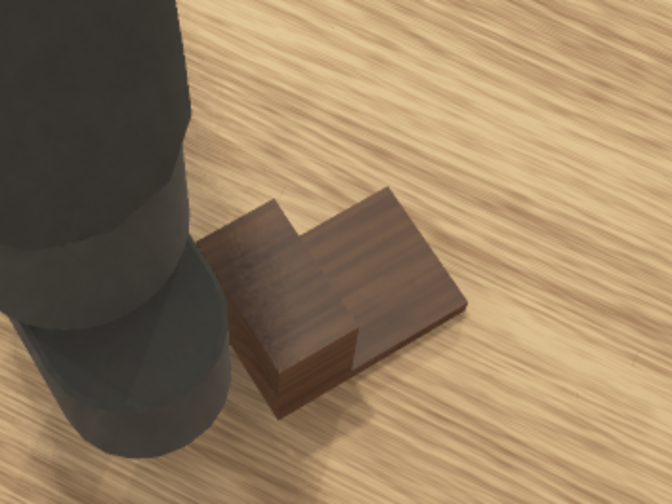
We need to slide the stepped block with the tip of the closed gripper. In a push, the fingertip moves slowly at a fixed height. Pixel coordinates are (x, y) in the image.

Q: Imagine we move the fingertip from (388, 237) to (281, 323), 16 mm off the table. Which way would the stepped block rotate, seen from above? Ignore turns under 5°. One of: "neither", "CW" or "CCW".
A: neither
